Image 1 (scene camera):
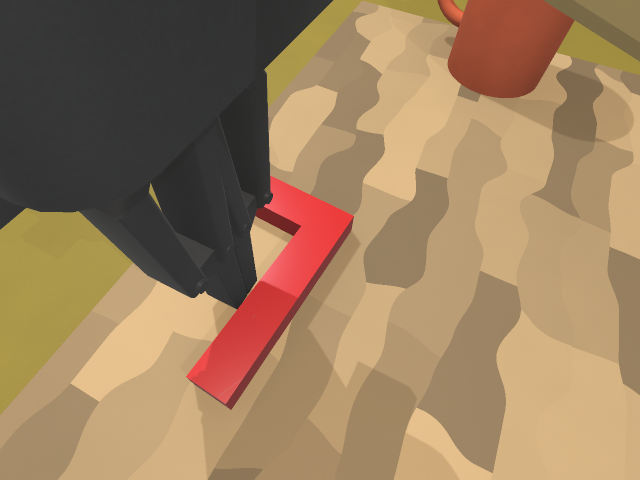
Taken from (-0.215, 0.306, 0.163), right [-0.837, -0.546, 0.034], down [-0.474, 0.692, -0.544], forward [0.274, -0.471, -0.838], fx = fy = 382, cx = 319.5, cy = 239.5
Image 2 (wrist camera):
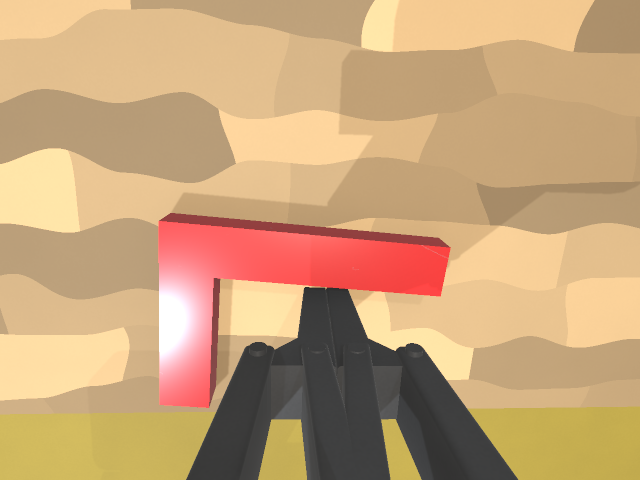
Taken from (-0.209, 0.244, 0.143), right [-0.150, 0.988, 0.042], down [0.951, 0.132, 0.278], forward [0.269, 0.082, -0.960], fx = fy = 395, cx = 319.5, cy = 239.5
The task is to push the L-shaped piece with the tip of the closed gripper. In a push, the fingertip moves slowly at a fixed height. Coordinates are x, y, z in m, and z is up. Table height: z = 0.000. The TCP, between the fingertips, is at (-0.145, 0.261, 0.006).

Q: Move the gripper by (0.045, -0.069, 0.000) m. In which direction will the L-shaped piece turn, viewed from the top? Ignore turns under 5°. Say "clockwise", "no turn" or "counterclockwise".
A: clockwise

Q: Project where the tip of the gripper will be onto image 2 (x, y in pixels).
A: (134, 389)

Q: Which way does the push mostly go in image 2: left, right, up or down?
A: left

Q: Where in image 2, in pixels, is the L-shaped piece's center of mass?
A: (263, 283)

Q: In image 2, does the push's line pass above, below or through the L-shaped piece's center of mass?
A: Below it

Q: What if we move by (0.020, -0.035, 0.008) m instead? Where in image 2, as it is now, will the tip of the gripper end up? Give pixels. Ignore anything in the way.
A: (224, 355)
